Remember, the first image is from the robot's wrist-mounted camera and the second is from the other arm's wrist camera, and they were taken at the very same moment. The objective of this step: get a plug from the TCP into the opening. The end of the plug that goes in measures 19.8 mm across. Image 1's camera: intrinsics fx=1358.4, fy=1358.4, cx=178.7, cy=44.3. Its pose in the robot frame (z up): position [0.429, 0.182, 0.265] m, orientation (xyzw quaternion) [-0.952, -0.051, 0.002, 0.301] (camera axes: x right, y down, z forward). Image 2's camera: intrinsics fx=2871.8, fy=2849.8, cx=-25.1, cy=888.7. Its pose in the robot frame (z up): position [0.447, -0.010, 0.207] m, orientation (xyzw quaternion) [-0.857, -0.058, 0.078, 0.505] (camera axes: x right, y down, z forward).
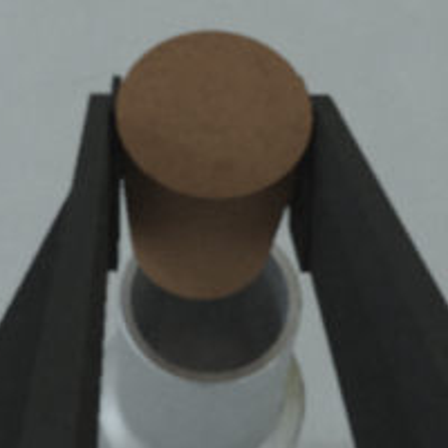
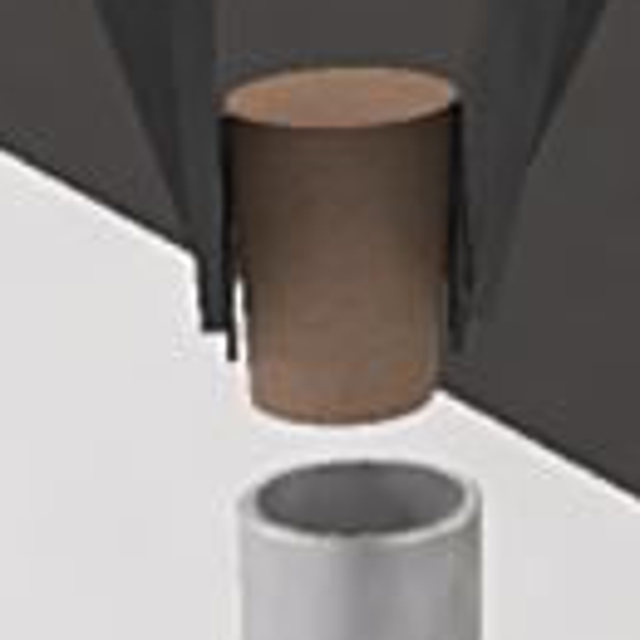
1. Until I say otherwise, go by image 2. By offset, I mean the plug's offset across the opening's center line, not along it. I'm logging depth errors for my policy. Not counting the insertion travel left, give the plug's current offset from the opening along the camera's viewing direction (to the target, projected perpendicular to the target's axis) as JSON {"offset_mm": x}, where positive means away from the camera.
{"offset_mm": 5}

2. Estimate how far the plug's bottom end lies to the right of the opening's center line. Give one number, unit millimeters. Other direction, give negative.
-2

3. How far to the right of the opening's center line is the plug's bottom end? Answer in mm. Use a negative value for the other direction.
-2
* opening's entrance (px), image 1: [209, 297]
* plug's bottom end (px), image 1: [201, 232]
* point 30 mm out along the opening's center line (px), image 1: [221, 182]
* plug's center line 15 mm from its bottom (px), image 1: [207, 174]
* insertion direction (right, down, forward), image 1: [-0.03, 0.57, 0.82]
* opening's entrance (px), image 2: [359, 497]
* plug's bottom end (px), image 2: [342, 394]
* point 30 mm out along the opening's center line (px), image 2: [355, 194]
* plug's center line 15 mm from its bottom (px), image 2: [341, 245]
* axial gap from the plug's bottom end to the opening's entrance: 9 mm
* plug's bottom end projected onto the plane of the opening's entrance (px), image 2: [343, 481]
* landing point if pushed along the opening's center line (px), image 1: [198, 263]
